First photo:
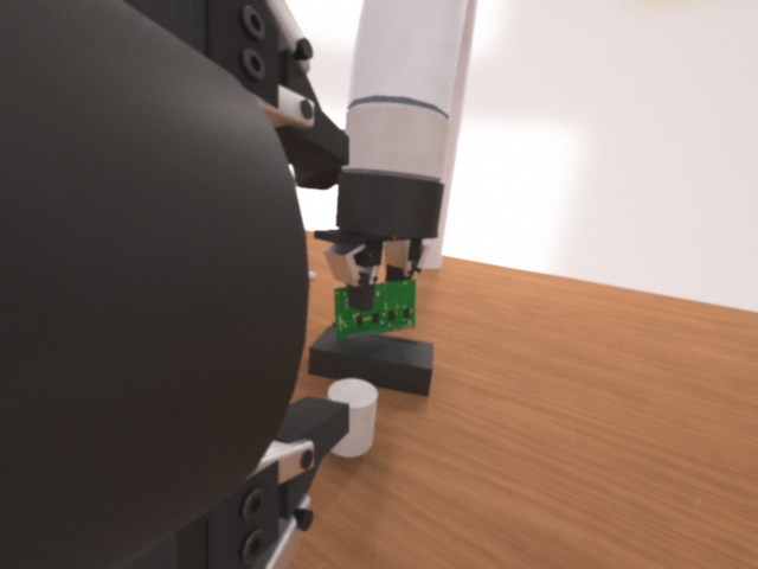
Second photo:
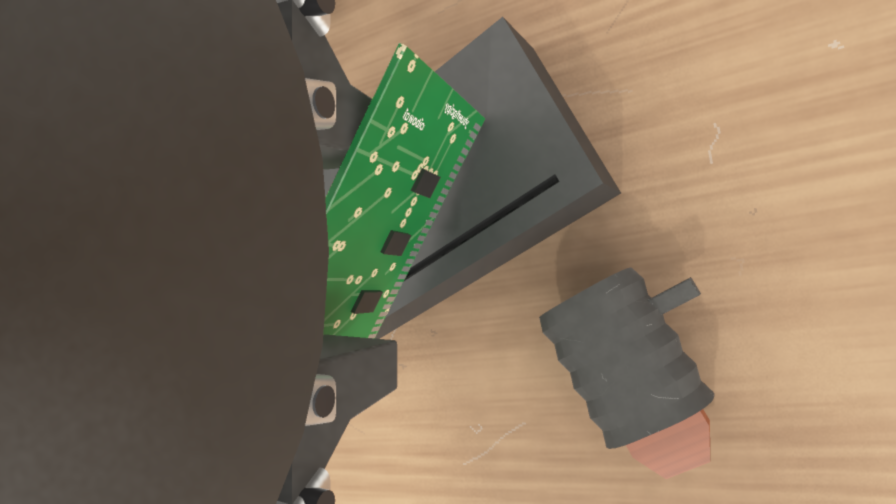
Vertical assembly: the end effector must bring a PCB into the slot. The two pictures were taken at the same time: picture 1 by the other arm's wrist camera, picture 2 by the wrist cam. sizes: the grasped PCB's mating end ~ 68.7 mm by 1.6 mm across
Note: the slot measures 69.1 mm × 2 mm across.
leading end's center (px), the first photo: [377, 333]
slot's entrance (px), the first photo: [375, 336]
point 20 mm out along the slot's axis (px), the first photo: [377, 313]
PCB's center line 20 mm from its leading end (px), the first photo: [376, 310]
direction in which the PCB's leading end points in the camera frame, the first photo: [0.01, 0.97, 0.24]
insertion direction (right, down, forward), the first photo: [-0.10, 0.96, 0.26]
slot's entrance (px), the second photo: [434, 257]
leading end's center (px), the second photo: [415, 251]
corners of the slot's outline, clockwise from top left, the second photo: [333, 317], [551, 176], [556, 184], [336, 324]
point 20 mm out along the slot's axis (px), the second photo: [388, 257]
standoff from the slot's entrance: 3.8 mm
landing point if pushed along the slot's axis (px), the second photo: [423, 251]
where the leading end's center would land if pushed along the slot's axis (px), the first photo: [376, 338]
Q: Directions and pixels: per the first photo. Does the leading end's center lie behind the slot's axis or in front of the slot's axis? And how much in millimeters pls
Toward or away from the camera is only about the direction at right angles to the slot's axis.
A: 2.9 mm in front
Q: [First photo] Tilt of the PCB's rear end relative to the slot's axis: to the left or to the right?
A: left
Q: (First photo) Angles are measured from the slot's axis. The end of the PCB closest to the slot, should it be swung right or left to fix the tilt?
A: It should be swung left.
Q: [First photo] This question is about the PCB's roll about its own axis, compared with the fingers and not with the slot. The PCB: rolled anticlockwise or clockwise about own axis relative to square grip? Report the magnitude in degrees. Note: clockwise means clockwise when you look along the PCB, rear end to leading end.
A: 28° clockwise
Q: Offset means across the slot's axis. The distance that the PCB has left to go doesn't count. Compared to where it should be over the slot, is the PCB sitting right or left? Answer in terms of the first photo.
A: right
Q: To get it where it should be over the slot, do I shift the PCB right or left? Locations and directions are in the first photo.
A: left
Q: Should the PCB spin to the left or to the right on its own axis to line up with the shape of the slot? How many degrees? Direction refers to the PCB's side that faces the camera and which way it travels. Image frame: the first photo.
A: 33° left
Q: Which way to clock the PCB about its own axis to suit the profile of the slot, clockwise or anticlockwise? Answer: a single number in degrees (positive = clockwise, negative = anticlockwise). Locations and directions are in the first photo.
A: +33
